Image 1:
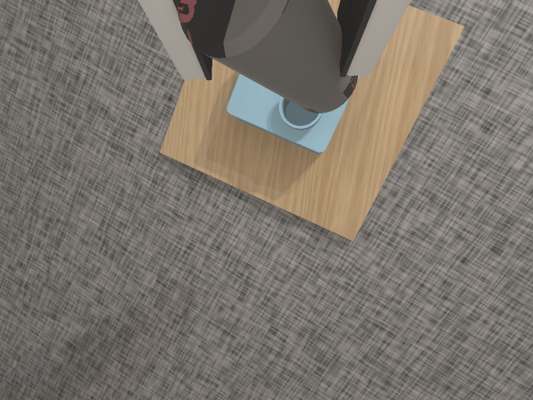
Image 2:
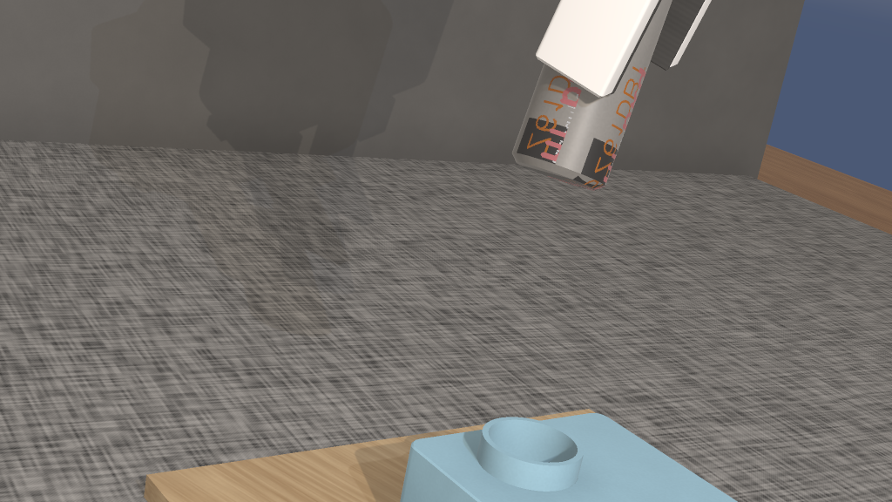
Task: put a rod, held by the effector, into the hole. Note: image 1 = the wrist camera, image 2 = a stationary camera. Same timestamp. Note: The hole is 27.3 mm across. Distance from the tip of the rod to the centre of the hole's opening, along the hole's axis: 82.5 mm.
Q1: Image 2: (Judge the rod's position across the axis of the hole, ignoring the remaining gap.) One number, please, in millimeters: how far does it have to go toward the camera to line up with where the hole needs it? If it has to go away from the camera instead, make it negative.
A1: -9.3 mm

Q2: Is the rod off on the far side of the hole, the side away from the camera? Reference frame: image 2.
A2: No

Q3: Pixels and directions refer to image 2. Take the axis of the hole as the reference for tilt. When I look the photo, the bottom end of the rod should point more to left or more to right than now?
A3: right

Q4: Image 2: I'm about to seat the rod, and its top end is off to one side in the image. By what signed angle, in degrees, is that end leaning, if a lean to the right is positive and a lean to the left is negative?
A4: 7.4°

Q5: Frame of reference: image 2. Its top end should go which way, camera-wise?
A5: Toward the camera.
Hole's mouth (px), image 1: (301, 105)
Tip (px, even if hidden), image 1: (324, 79)
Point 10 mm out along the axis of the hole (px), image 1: (300, 102)
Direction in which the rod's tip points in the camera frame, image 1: [0.45, -0.11, 0.89]
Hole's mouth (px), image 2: (533, 440)
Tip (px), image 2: (555, 176)
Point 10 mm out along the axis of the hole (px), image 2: (539, 410)
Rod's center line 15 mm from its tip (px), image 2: (574, 124)
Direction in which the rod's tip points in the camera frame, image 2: [-0.34, 0.94, 0.02]
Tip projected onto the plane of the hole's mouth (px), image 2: (497, 445)
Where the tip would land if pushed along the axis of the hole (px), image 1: (318, 113)

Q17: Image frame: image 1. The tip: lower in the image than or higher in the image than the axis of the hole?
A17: Lower

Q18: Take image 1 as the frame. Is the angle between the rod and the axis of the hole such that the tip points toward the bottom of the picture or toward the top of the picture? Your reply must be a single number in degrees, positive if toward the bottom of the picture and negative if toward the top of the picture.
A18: 0.8
